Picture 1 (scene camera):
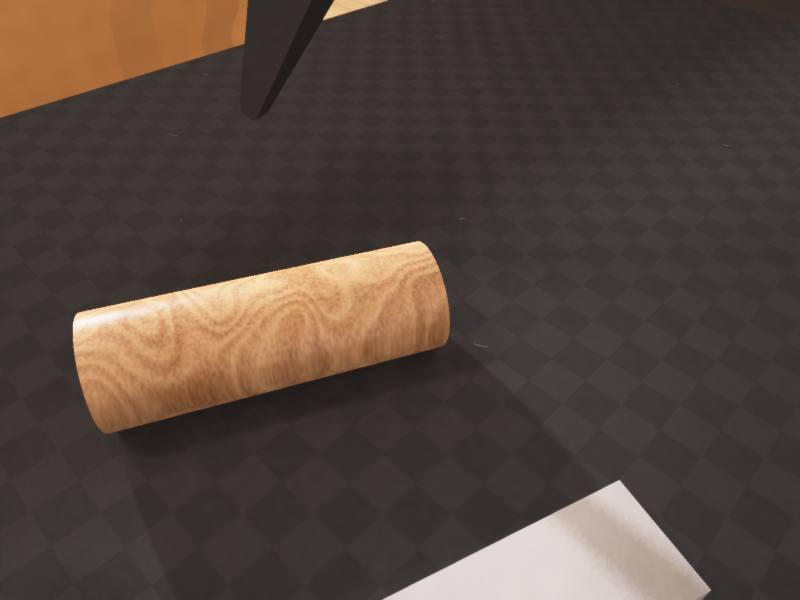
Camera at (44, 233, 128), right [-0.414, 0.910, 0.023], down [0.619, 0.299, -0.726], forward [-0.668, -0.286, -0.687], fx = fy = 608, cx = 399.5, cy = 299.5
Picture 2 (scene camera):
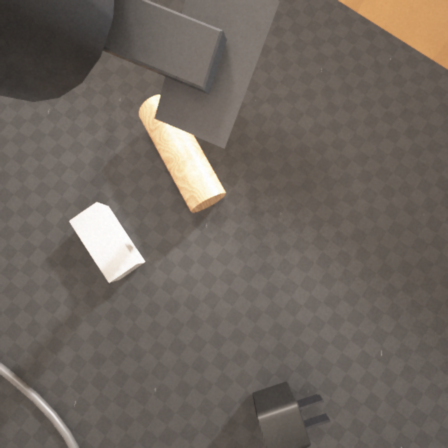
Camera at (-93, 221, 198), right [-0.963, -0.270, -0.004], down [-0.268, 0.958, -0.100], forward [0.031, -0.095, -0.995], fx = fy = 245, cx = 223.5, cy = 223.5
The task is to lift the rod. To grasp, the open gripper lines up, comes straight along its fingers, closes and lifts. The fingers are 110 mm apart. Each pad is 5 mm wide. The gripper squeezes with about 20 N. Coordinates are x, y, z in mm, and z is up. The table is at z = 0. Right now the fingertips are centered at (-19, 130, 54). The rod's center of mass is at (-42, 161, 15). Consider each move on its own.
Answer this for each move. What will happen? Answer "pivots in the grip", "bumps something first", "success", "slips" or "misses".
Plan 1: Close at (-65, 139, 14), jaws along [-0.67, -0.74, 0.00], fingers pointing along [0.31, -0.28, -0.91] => success
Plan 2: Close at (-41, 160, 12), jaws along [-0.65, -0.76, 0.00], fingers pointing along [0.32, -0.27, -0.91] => success
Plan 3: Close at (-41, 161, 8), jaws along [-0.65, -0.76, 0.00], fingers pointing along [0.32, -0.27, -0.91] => success
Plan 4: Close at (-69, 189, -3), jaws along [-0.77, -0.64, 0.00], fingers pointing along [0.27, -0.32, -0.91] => bumps something first
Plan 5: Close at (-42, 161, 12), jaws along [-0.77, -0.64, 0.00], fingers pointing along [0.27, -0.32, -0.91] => success
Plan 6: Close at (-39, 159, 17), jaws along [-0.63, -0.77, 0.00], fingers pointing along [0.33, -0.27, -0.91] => success
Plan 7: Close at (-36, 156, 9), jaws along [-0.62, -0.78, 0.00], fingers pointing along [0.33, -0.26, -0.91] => success
